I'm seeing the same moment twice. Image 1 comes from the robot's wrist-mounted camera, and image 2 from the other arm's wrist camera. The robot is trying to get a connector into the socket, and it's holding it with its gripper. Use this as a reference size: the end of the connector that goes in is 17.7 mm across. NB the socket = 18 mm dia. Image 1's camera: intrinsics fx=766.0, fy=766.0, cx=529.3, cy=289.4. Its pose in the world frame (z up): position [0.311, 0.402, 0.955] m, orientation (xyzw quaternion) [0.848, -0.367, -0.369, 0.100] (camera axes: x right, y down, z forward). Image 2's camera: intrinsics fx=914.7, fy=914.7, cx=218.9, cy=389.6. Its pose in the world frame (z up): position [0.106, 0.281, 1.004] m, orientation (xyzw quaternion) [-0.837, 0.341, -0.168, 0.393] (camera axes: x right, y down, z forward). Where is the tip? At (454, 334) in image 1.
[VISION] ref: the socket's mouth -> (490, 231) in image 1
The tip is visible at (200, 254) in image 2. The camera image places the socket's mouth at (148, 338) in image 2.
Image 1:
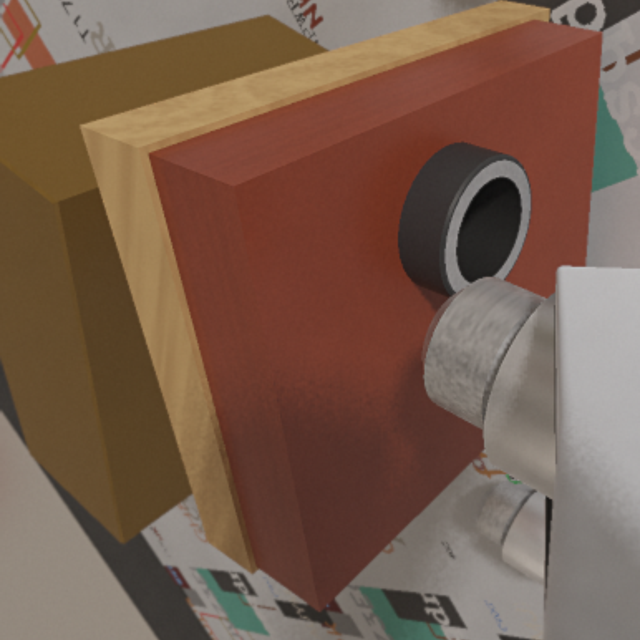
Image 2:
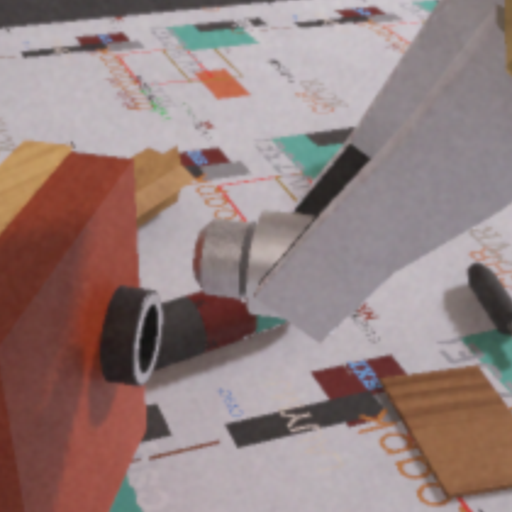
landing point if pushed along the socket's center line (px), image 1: (377, 300)
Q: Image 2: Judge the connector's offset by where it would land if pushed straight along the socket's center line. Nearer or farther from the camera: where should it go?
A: farther
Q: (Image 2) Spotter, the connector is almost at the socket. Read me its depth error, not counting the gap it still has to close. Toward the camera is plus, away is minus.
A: +14.4 mm
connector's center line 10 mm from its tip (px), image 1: (517, 364)
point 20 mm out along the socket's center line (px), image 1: (599, 268)
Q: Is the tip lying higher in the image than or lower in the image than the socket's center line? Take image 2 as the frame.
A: higher
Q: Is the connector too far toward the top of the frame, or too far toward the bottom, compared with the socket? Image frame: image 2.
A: Too far toward the top
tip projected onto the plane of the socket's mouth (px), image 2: (145, 247)
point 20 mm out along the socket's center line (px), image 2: (225, 350)
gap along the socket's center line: 13.3 mm
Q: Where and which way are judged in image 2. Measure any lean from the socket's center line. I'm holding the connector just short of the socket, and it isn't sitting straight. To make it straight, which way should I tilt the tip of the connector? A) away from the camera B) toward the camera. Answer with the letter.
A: B
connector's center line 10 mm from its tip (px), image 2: (241, 260)
